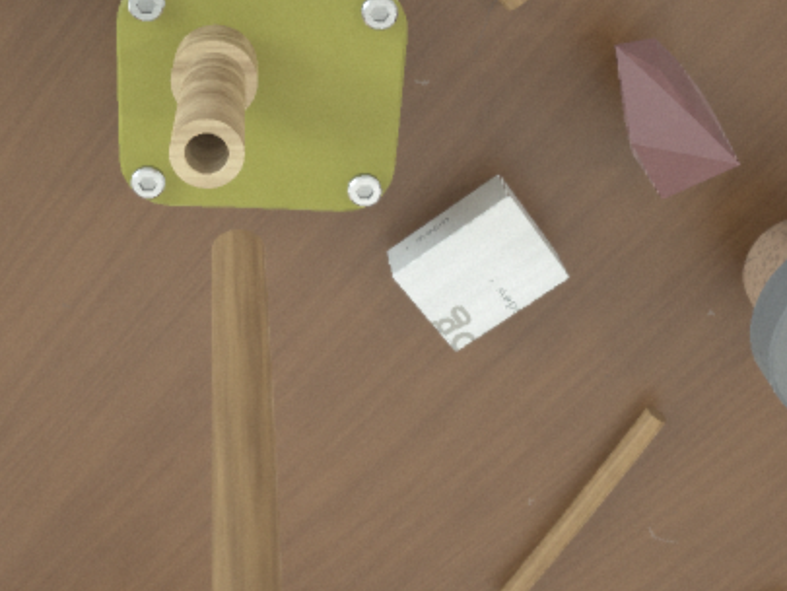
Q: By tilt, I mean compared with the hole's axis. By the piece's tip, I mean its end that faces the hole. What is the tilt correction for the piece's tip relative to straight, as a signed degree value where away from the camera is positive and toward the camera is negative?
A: +13°
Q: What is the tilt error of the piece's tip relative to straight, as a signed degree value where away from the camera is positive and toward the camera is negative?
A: -13°
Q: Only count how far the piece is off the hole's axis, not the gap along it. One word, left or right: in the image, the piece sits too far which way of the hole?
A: right
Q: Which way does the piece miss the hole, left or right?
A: right
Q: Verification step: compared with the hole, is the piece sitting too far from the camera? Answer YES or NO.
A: NO
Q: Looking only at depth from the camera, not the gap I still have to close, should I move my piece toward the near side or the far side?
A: Toward the far side.
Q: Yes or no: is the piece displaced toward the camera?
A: Yes
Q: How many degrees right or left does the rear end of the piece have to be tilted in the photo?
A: 3° left.
